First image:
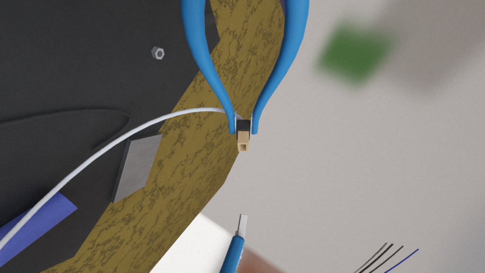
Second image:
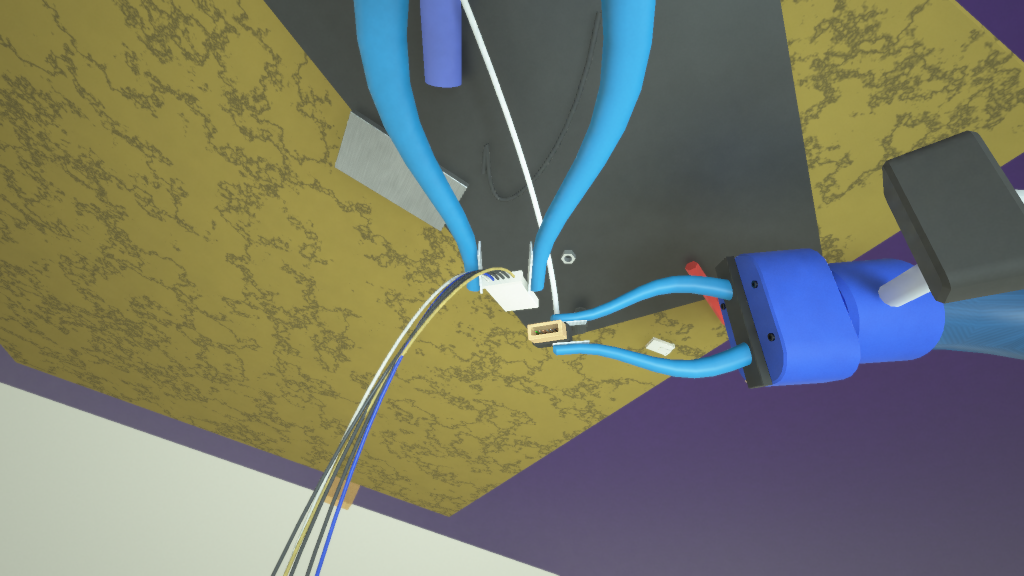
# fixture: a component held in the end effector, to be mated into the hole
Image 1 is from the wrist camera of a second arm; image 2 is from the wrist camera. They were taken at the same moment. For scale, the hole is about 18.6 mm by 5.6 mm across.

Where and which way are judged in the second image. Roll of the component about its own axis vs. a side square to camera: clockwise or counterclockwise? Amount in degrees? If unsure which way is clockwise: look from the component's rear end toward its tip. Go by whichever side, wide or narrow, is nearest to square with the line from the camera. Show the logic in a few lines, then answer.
Across its tip, its midline runs from [505, 307] to [538, 303]
Square to the camera, that would run from [507, 316] to [535, 294]
So it's rolled about 36° clockwise
Answer: 36° clockwise
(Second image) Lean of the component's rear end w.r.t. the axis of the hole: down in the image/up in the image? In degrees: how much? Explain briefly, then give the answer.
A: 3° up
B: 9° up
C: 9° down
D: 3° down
Tip at [521, 305]
20 mm back along its center line: [507, 286]
If it were straight, that would be at [507, 293]
The difference has a component of 6.7 px up in the image
At about 2.02 px/mm, that's 6.7 / 2.02 = 3.3 mm
Its rear end leans asin(3.3 / 20) = 9° that way, so its tip points down in the image
Answer: B
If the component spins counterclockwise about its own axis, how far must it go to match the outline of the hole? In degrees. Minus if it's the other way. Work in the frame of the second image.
3
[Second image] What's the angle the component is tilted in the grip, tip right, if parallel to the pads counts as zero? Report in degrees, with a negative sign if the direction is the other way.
22
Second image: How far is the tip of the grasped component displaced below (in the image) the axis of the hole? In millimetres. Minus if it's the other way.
0.8
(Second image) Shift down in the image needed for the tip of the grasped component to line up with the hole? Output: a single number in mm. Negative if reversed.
-0.8
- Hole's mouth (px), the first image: [243, 147]
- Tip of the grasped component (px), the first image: [243, 214]
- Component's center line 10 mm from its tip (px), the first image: [241, 228]
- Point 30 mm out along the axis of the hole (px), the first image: [242, 179]
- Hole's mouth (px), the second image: [544, 329]
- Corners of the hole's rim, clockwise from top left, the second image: [530, 327], [557, 323], [558, 331], [531, 335]
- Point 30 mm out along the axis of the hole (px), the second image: [529, 318]
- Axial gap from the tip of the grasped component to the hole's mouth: 57.9 mm
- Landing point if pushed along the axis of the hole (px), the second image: [552, 330]
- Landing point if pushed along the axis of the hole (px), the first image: [244, 146]
